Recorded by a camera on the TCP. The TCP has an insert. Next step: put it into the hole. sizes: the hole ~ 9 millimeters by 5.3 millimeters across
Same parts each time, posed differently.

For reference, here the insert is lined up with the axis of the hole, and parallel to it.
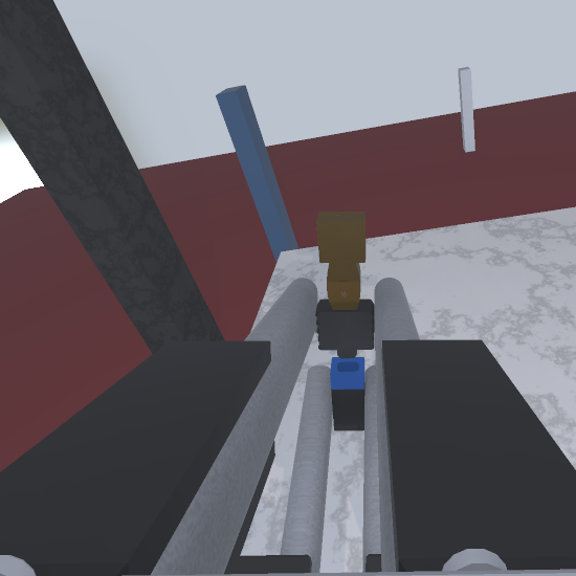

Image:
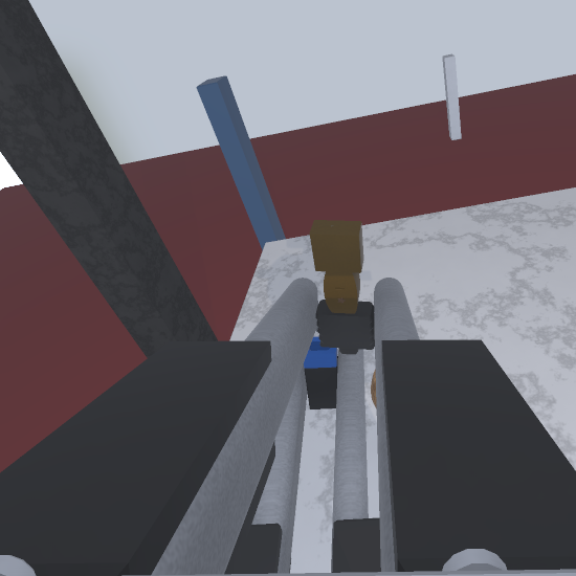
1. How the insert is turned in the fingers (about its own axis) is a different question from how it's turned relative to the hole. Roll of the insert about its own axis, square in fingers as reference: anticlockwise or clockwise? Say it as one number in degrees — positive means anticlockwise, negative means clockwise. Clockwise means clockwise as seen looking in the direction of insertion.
-6

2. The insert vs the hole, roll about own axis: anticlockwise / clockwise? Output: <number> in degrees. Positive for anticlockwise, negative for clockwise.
-8

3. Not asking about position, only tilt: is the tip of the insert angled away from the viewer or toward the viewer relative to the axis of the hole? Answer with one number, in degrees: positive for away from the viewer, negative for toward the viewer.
+6

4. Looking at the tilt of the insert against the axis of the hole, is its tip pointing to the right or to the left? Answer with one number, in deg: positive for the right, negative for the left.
+2

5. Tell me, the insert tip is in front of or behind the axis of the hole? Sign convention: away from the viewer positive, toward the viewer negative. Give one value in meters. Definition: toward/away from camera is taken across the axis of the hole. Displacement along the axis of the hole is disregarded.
-0.0055

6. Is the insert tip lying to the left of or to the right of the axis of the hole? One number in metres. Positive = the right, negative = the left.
+0.0119

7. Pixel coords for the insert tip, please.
[349, 350]

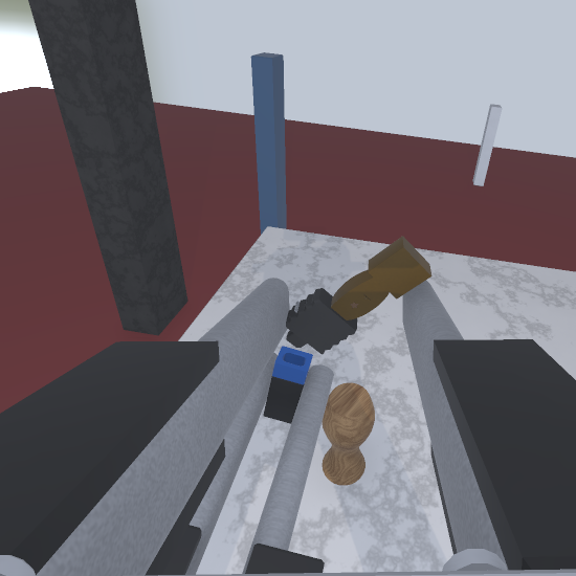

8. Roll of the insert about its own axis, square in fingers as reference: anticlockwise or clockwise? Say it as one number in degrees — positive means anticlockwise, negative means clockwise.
-1

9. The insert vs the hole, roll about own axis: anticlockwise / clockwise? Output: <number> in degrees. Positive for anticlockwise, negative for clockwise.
+7

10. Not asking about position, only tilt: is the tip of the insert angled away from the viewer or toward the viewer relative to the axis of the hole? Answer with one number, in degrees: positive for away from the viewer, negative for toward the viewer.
+1

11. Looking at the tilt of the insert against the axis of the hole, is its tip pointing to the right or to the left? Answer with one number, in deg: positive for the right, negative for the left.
-34

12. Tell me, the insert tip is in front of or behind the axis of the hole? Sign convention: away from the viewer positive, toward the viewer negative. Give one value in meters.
-0.0029

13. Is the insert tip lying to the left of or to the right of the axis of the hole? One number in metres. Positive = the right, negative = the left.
-0.0024

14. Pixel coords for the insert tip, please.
[292, 341]

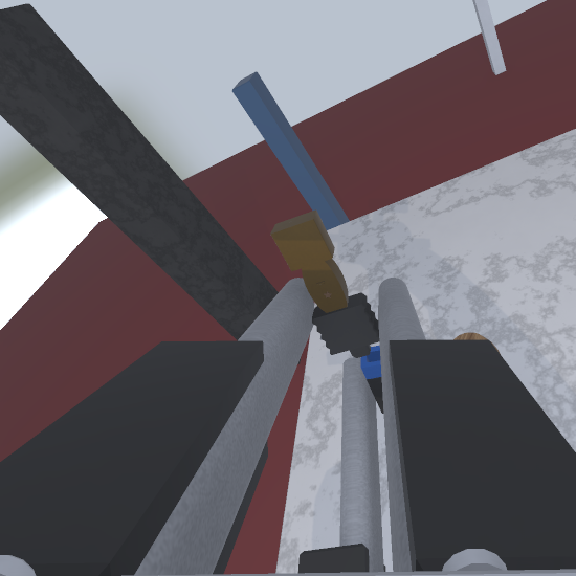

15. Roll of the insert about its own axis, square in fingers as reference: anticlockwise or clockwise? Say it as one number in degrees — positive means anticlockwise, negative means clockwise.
-2

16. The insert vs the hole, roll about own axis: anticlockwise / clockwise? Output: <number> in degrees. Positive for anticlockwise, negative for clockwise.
0

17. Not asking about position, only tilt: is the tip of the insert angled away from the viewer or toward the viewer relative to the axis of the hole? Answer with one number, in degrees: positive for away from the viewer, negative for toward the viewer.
-9

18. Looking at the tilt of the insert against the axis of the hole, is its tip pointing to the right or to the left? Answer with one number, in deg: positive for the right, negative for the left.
+3

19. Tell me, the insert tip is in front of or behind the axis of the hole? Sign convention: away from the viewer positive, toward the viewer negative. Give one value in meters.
-0.0031

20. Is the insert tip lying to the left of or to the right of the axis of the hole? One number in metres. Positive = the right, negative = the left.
-0.0049

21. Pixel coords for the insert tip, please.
[362, 353]

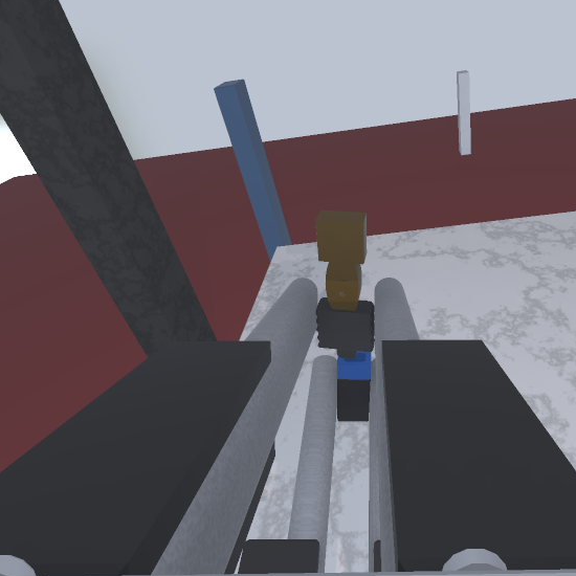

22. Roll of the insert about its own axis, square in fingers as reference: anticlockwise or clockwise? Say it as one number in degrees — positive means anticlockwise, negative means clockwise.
-8

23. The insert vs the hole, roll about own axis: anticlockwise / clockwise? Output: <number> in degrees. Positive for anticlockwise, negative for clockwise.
-8

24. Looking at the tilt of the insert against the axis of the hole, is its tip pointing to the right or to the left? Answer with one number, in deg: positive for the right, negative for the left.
+2

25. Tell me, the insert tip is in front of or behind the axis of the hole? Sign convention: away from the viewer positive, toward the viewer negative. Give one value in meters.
-0.0024

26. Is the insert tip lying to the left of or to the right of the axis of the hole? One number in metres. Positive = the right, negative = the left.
-0.0030

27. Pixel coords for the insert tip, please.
[347, 355]

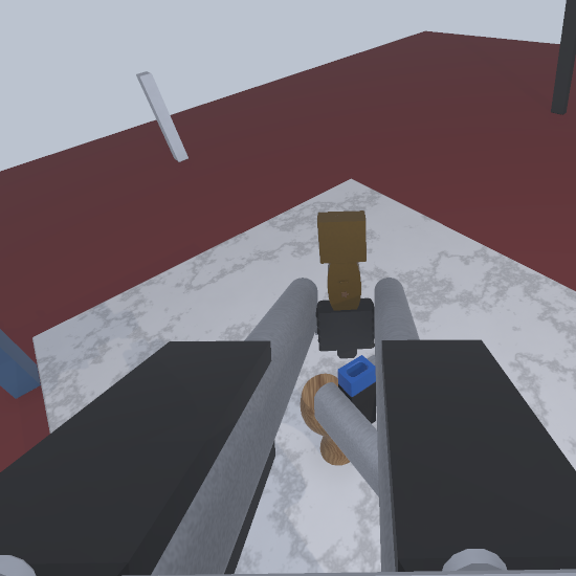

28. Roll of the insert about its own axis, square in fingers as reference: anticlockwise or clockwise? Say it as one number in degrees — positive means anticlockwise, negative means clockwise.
+4

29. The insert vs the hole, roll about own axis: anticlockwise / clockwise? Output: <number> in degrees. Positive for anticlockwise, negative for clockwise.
-36

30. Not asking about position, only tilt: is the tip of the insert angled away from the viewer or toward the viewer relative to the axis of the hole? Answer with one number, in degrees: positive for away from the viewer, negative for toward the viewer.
0

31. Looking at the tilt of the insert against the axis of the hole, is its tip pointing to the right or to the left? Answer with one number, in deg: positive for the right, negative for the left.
0

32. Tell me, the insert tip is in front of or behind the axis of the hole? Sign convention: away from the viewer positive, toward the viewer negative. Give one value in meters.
-0.0038

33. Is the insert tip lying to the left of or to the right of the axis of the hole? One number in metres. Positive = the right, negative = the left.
-0.0038

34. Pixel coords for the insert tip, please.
[347, 355]

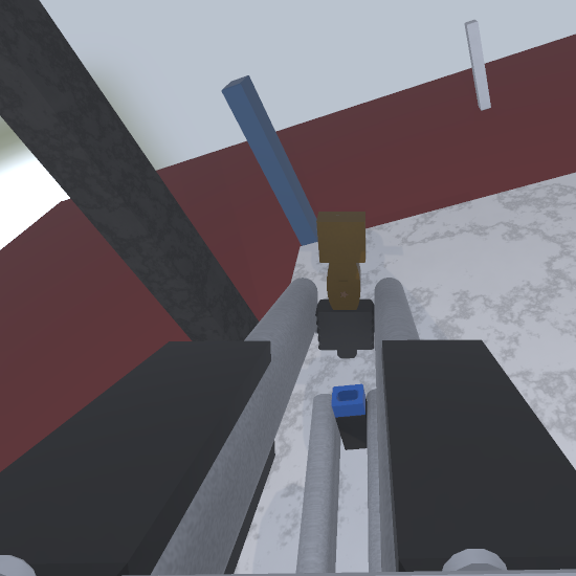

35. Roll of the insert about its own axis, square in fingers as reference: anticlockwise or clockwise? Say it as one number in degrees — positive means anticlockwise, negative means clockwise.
0

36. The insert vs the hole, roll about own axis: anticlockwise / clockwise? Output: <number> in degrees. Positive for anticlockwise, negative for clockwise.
0

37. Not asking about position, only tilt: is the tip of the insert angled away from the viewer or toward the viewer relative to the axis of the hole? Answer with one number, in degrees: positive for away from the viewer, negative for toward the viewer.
-2

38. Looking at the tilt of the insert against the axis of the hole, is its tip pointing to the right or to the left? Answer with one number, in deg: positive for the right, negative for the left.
-8

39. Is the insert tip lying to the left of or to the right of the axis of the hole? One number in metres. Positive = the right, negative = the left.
+0.0040

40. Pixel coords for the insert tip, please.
[347, 355]

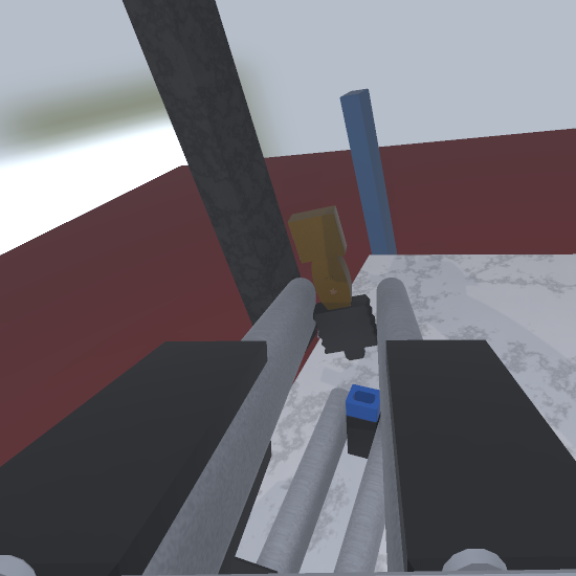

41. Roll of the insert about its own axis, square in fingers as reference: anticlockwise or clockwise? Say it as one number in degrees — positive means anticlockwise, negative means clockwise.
-2

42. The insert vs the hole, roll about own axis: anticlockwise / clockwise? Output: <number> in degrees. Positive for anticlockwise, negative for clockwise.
+15

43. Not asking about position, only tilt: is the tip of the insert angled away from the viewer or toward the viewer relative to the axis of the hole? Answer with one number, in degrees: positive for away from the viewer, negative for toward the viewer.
-5

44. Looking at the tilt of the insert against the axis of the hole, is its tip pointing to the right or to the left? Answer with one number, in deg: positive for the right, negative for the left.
+13

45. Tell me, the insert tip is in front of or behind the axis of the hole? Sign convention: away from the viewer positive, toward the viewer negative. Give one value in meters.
+0.0016

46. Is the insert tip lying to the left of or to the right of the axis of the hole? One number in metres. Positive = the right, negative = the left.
-0.0030

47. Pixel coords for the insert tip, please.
[356, 356]
